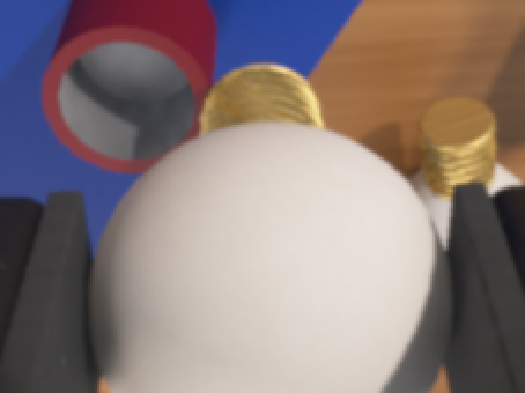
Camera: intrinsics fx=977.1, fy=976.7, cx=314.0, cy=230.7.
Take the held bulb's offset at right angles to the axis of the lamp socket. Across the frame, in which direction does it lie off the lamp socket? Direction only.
right

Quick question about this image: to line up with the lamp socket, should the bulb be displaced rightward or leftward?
It should be displaced leftward.

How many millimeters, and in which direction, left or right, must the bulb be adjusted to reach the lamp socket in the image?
13.1 mm, left
